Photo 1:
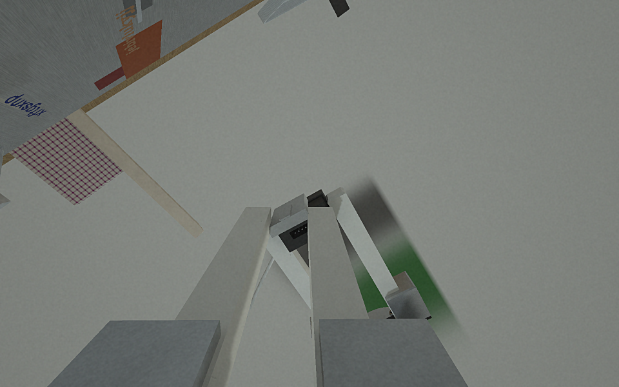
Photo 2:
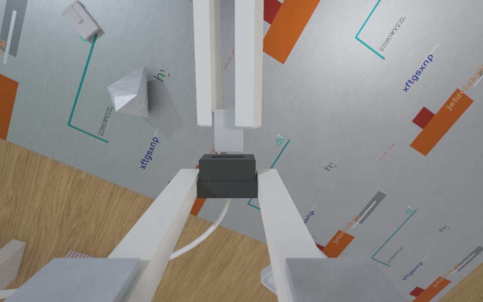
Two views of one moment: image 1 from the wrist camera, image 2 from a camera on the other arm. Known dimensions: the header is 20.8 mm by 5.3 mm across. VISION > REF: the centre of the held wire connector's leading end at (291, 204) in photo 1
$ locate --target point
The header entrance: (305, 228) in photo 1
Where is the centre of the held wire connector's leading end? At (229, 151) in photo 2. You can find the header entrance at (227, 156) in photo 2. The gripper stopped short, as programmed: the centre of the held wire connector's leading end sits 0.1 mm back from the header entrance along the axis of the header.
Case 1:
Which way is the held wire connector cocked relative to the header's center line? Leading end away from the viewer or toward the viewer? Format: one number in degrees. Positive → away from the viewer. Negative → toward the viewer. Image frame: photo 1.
0
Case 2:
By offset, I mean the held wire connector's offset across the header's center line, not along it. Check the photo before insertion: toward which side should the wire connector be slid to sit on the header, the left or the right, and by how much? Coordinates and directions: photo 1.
The right, 10 mm
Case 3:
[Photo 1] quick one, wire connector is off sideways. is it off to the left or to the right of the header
to the left
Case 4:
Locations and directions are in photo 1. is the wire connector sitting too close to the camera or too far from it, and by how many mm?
too close to the camera, 15 mm
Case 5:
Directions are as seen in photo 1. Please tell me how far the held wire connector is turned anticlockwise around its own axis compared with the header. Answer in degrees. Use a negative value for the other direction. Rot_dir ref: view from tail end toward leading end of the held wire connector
-1
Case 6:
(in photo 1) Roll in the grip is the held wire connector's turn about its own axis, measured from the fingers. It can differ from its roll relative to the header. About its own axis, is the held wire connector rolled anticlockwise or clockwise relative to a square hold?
anticlockwise
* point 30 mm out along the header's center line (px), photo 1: (306, 251)
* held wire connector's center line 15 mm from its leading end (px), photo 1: (289, 213)
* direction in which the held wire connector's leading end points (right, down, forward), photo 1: [-0.01, -0.28, 0.96]
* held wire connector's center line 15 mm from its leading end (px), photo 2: (229, 130)
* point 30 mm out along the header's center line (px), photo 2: (227, 108)
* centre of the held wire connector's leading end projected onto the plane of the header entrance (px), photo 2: (229, 151)
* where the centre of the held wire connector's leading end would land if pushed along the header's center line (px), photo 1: (291, 204)
